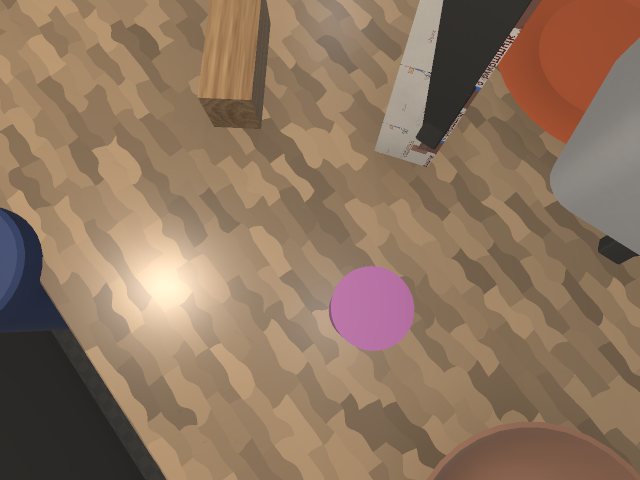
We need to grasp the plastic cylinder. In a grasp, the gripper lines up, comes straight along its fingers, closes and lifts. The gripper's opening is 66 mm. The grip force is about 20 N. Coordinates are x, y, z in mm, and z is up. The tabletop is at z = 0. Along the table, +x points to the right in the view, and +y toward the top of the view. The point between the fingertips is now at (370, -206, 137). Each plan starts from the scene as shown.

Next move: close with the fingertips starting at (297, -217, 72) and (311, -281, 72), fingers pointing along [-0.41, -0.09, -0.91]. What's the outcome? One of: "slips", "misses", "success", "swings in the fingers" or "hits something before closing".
slips

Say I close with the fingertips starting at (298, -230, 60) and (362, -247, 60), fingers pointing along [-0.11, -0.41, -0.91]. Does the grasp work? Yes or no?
Yes

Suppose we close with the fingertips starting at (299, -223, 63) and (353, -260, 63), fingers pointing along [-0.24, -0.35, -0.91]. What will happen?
It's held firmly, and lifts cleanly.

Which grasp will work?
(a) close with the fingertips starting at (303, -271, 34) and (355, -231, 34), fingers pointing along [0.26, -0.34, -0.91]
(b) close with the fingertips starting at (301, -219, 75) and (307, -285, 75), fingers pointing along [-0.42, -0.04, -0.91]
(a)

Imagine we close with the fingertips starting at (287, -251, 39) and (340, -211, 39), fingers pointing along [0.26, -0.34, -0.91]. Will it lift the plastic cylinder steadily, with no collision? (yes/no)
no

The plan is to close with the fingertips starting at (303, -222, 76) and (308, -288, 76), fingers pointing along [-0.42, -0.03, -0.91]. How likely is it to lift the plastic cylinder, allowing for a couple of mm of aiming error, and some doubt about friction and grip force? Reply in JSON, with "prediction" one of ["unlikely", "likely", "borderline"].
{"prediction": "unlikely"}

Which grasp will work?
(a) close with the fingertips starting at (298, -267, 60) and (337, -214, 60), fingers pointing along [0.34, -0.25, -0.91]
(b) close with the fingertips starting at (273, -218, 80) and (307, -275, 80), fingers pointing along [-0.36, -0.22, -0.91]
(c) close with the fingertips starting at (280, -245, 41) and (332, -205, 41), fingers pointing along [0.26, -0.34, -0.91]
(a)
